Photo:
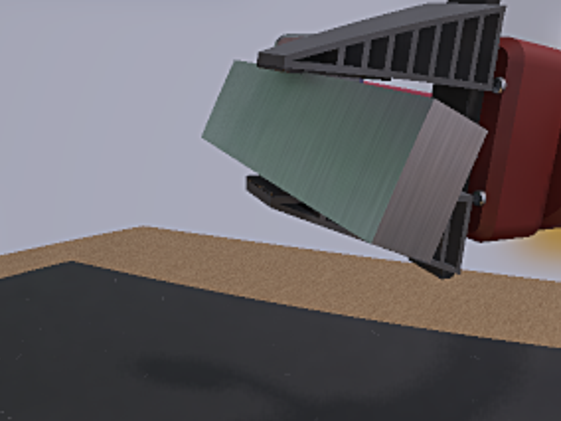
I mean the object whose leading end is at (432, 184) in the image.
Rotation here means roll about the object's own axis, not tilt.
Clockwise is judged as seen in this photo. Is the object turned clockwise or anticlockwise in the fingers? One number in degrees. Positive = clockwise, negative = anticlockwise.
20
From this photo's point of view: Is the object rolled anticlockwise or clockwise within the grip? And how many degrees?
Clockwise, 20°
